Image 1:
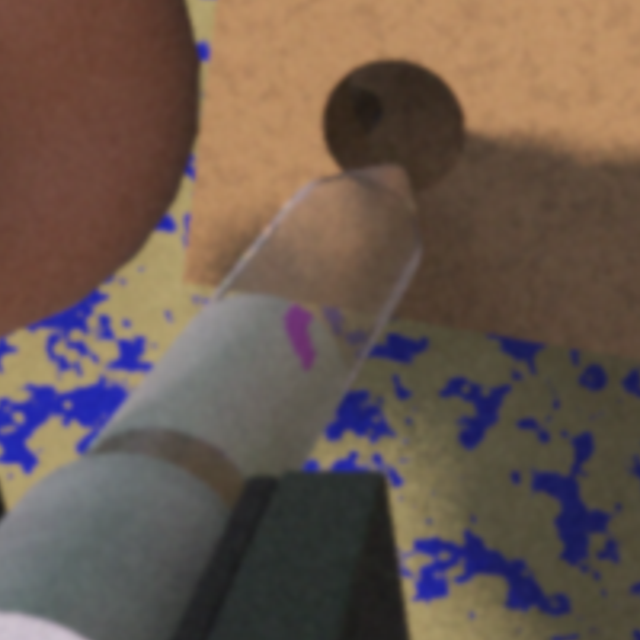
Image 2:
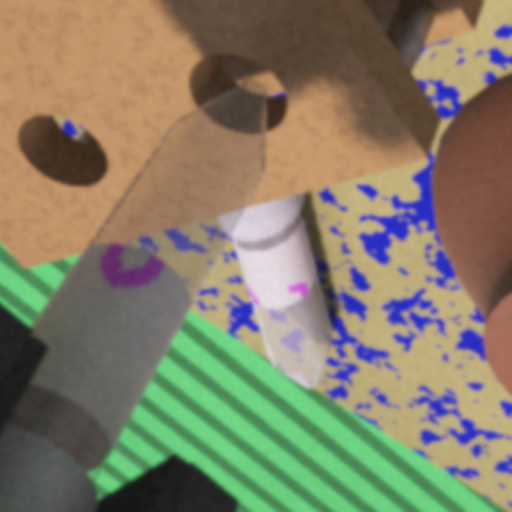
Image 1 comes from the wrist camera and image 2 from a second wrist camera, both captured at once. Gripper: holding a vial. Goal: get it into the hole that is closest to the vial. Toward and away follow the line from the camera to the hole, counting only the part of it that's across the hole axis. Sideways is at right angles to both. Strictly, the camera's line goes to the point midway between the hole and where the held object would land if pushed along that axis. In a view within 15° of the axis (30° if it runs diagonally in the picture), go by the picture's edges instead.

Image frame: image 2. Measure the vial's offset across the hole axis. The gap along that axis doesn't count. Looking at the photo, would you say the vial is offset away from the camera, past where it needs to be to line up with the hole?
No
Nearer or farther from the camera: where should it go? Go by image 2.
farther
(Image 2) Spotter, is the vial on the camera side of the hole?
Yes
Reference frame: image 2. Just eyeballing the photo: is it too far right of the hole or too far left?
It's too far right.
